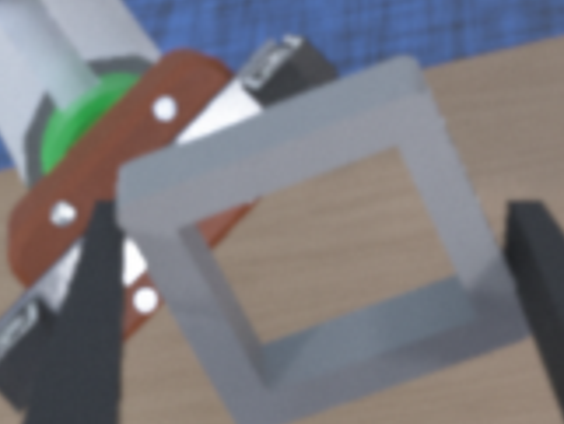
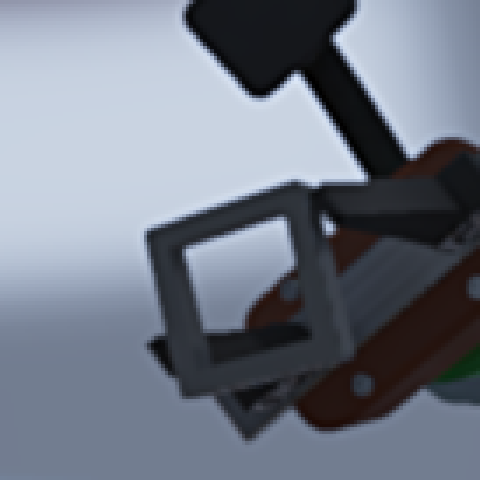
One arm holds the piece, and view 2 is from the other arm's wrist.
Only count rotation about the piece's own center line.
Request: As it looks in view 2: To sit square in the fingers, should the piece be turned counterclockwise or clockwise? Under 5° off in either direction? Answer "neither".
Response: counterclockwise
